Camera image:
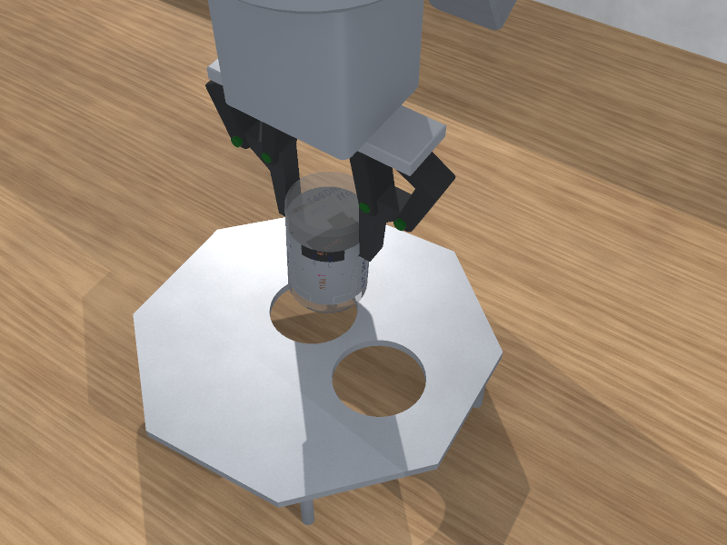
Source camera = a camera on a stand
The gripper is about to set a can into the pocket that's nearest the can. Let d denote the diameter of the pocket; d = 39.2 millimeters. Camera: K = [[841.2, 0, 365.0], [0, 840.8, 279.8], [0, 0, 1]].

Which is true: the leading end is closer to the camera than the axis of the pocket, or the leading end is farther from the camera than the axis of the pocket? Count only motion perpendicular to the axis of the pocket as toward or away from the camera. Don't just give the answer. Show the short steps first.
Leading end at (327, 283), pocket at (313, 309)
Gap along the axis ≈ 7.7 mm
Pushed straight in, it lands at (328, 294)
Its miss has a component of 13.5 px farther from the camera
Scale that way ≈ 1.68 px/mm
Offset = 13.5 / 1.68 = 8.0 mm
So: Farther

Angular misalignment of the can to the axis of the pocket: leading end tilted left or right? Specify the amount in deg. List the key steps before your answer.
Leading end at (327, 283)
50 mm back along its center line: (329, 208)
If it were straight, that would be at (324, 199)
The difference has a component of 4.3 px right
At about 2.51 px/mm, that's 4.3 / 2.51 = 1.7 mm
Its upper end leans asin(1.7 / 50) = 2° that way, so its leading end points left
So: Left, 2°

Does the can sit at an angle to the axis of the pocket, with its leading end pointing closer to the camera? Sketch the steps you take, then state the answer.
If it were straight, the can would be seen about 42° from end-on
It's seen about 37° from end-on
Its upper end leans 42 - 37 = 5° closer to the camera, so its leading end points farther from the camera
So: No
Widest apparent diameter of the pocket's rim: 88 px
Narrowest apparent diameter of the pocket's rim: 66 px
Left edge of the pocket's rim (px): (269, 311)
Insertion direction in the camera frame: [0.00, 0.68, 0.74]
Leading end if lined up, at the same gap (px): (312, 297)
